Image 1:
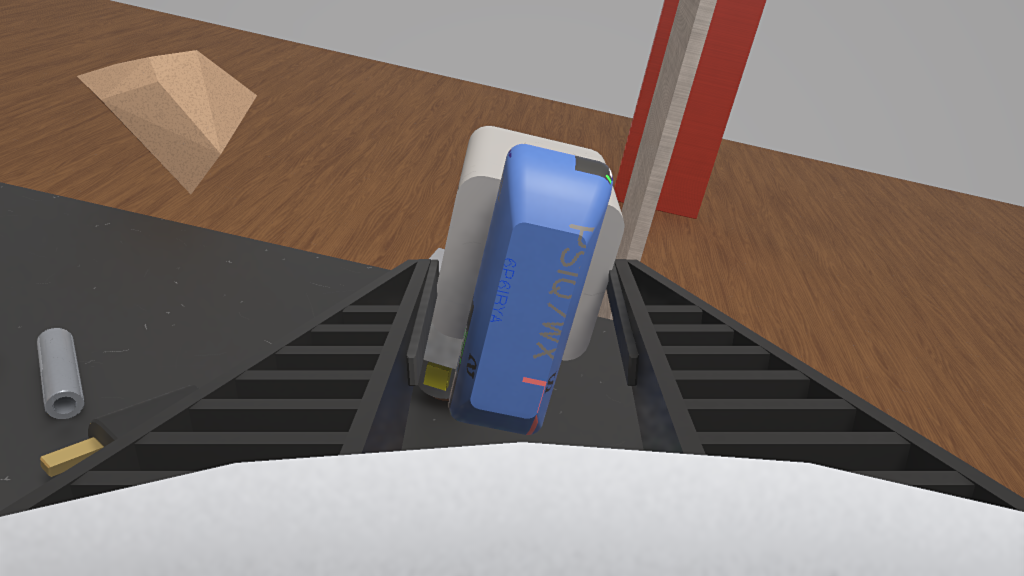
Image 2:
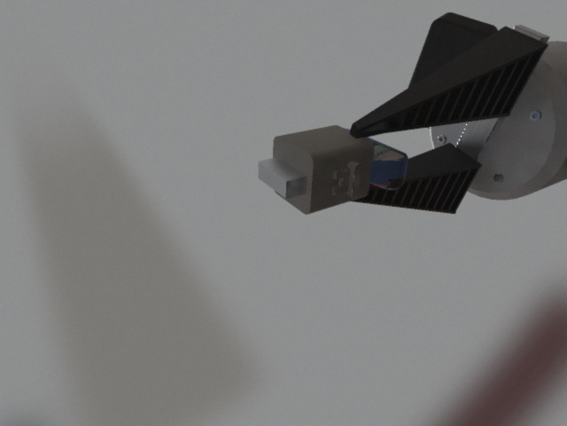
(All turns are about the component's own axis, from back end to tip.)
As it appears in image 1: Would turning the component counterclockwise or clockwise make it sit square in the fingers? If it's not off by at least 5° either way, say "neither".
counterclockwise

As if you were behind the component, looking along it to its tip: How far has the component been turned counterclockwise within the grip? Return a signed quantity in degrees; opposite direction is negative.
-13

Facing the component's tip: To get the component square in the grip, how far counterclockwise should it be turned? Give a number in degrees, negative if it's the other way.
-13

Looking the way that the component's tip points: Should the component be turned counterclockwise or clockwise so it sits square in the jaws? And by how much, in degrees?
13° counterclockwise
